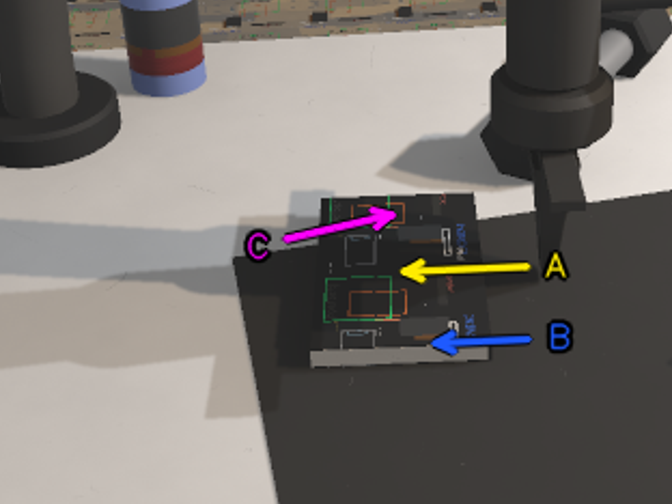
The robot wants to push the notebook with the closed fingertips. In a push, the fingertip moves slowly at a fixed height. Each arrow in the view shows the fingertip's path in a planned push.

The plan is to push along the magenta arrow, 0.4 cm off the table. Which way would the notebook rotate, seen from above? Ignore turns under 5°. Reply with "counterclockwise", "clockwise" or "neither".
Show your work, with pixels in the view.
The push goes from [286, 238] to [391, 214].
In the view, it goes mostly right.
The center of mass is at [399, 272].
The push's line passes above the center of mass.
Pushing right, above the center of mass, turns it clockwise.
Answer: clockwise
